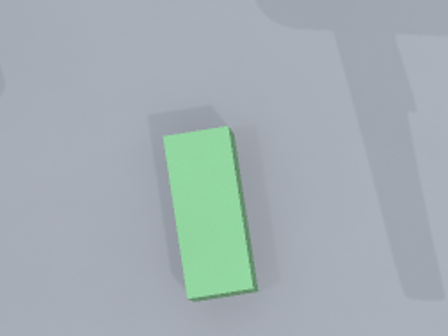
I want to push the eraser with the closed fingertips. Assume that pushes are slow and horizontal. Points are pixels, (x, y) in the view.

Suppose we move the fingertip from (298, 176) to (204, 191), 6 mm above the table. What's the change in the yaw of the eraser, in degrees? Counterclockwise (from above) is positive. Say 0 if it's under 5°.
27
